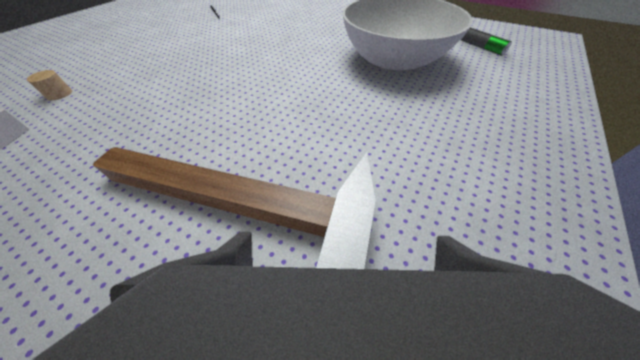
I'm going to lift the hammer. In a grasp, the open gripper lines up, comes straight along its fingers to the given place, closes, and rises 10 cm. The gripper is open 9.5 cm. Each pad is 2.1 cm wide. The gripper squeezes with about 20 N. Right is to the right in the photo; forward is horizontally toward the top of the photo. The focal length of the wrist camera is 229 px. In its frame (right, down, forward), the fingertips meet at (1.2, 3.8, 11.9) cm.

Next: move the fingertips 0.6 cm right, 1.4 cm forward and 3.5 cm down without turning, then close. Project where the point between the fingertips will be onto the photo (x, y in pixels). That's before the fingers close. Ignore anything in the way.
(347, 250)

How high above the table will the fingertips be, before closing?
1.5 cm

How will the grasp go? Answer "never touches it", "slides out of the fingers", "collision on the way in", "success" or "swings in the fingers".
success
